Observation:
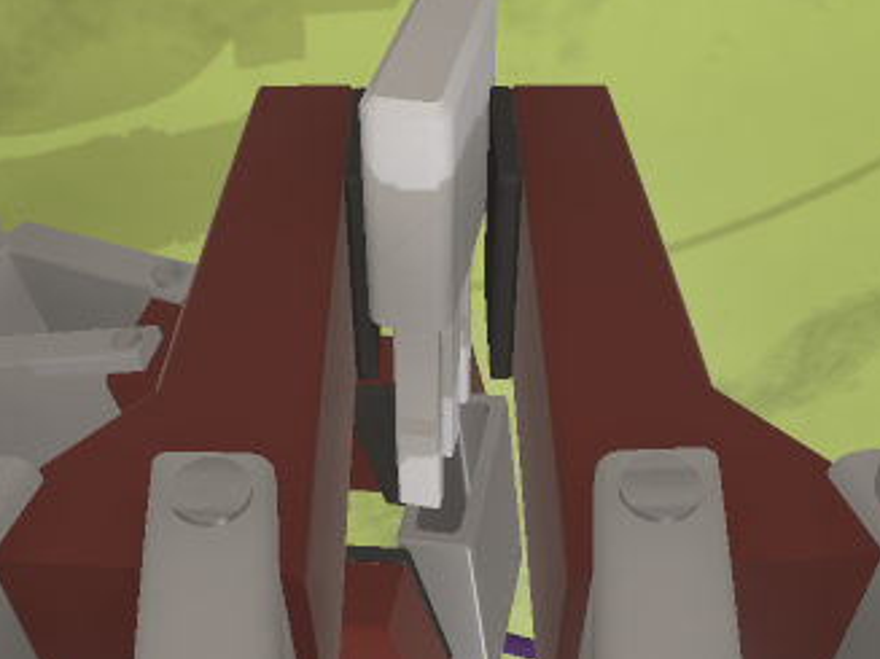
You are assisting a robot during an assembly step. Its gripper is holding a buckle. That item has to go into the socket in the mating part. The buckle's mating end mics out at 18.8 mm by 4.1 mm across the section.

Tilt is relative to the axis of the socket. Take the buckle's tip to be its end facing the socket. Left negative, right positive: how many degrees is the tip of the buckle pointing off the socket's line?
-6°
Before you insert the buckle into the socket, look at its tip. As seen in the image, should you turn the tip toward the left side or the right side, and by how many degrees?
The right side, 6 degrees
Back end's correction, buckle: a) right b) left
b
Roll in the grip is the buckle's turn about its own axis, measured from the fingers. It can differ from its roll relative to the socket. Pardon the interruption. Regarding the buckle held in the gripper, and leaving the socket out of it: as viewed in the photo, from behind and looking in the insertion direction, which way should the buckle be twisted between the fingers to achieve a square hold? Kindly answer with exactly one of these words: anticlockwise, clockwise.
anticlockwise
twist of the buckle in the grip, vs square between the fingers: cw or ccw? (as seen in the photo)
cw
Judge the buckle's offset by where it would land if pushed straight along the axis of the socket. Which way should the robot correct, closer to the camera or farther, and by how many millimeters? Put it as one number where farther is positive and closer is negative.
+4.8 mm
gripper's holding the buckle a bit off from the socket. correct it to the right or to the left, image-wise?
to the right
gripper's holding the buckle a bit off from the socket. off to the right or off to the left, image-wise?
to the left
